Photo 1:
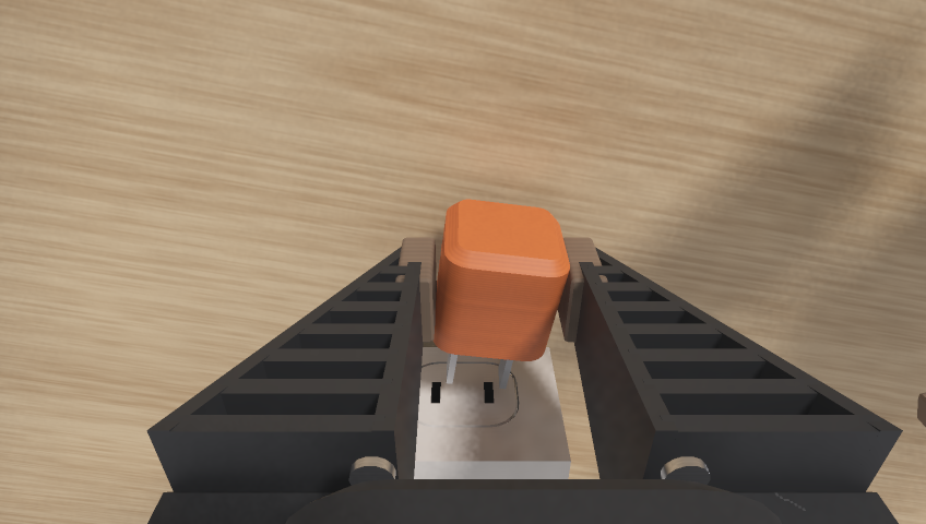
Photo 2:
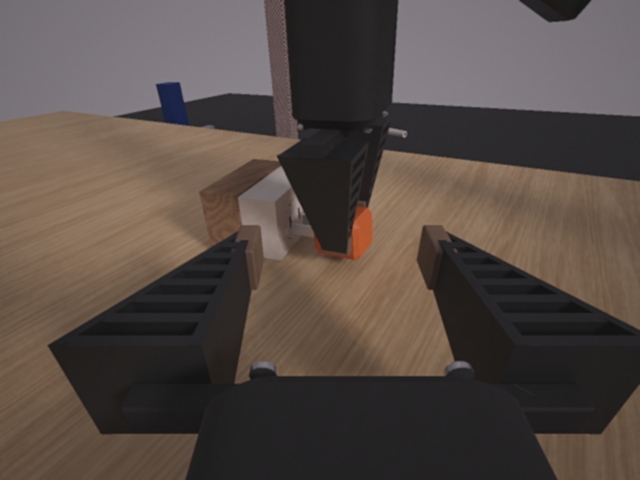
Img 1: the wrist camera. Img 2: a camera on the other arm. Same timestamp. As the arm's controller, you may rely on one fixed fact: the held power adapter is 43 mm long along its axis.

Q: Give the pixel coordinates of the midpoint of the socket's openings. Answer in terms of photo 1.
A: (462, 392)
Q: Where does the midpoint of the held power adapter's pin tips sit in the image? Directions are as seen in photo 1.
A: (475, 377)
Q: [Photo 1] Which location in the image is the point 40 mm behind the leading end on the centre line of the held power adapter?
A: (504, 239)
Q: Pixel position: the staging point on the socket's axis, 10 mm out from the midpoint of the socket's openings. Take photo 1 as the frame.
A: (462, 361)
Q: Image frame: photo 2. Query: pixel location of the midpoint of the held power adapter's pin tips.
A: (297, 223)
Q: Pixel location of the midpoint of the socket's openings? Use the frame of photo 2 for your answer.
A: (294, 217)
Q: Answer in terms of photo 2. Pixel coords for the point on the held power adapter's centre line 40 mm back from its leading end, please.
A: (360, 233)
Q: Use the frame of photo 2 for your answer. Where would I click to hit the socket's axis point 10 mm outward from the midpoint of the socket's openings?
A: (310, 219)
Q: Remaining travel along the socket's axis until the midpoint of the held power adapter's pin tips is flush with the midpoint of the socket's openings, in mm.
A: 3 mm
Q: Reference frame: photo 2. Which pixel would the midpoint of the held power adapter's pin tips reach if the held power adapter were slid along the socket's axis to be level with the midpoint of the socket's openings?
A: (293, 222)
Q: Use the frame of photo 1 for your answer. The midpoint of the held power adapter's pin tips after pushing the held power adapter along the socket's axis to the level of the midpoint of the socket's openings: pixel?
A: (475, 386)
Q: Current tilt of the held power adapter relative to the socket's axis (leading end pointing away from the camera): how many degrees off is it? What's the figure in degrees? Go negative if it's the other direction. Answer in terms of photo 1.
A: 3
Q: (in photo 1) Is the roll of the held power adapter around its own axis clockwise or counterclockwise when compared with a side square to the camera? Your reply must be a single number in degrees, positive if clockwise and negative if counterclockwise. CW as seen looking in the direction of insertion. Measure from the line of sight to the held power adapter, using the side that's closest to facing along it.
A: -10
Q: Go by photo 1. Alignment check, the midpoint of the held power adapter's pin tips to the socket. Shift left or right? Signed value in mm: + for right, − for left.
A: -3
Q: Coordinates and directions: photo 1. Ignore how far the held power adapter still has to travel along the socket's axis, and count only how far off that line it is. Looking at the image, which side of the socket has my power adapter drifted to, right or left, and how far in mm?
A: Right, 3 mm
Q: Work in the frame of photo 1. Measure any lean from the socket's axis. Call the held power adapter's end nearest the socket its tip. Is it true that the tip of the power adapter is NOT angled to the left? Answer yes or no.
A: no
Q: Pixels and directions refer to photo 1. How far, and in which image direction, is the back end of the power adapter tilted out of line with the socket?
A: 8° to the right
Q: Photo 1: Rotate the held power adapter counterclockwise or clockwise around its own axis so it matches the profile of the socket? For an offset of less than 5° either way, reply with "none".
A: none
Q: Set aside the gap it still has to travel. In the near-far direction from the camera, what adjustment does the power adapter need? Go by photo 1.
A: Move it nearer the camera.
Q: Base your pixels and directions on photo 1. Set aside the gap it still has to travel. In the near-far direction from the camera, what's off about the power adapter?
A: It's too far from the camera.
